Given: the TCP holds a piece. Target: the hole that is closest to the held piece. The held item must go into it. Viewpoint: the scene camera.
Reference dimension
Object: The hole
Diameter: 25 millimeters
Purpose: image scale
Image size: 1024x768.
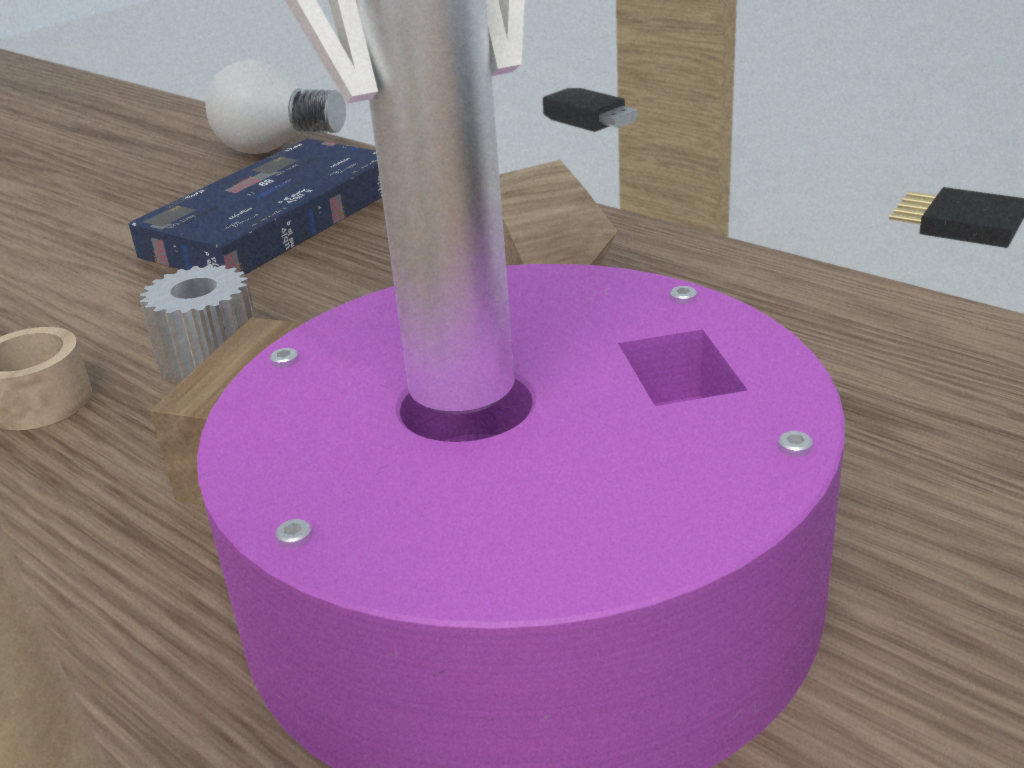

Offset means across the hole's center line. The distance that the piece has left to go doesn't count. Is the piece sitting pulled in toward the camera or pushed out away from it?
Pulled in toward the camera, 1.9 mm.
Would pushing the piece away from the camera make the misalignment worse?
No
